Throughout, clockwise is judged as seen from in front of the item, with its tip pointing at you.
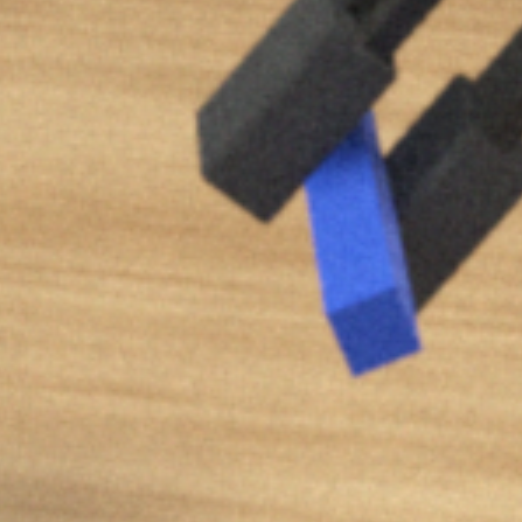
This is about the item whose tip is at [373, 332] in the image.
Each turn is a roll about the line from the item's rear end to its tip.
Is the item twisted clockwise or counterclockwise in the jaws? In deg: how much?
Clockwise, 28.4°
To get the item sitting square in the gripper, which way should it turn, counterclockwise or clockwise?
Counterclockwise
